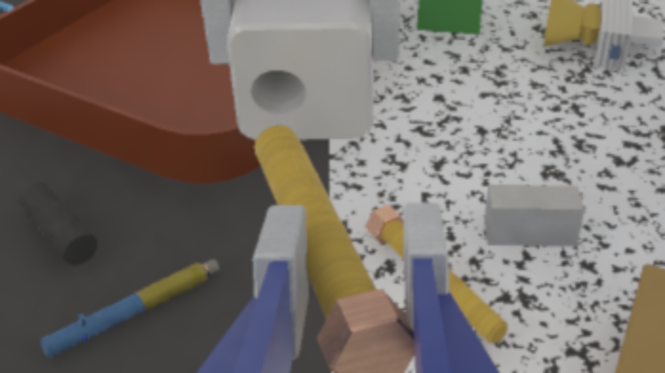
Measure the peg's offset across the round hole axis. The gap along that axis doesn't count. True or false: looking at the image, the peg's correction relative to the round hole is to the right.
False

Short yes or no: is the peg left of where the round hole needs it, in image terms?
No

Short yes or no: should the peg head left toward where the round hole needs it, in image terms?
Yes

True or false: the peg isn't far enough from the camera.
False

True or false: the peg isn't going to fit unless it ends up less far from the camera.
True

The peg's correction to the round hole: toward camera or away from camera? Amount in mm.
Toward camera, 4 mm.

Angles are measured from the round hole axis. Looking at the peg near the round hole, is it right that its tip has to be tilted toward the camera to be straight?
Yes

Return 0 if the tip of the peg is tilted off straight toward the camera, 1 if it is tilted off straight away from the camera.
1

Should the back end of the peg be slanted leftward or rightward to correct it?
It should be slanted leftward.

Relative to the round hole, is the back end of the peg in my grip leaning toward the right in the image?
Yes

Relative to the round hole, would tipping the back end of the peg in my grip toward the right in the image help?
No
